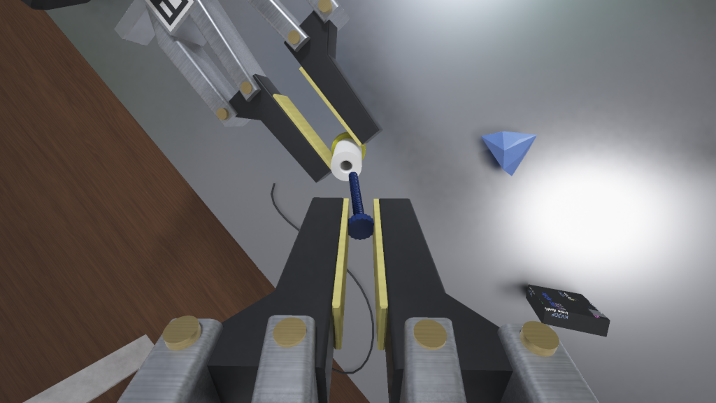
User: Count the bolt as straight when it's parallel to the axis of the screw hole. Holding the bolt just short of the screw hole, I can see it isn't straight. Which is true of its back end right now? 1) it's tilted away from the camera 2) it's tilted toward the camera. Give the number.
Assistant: 1
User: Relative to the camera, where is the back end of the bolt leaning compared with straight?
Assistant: Away from the camera
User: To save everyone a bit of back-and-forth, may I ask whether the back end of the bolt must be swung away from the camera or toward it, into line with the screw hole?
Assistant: Toward
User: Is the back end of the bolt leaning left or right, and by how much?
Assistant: Right, 7°
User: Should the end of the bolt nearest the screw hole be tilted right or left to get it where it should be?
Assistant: right
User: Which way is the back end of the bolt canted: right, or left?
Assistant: It's canted right.
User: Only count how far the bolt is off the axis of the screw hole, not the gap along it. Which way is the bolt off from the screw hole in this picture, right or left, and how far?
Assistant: Right, 2.6 mm
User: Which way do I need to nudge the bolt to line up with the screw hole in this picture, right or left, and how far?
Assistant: Left, 2.6 mm
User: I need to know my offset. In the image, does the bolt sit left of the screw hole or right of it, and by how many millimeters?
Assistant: Right of it, 2.6 mm
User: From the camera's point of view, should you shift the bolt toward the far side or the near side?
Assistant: The far side
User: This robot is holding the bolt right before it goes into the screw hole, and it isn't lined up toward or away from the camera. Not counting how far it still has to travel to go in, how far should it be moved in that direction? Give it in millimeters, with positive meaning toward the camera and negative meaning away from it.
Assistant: -2.2 mm
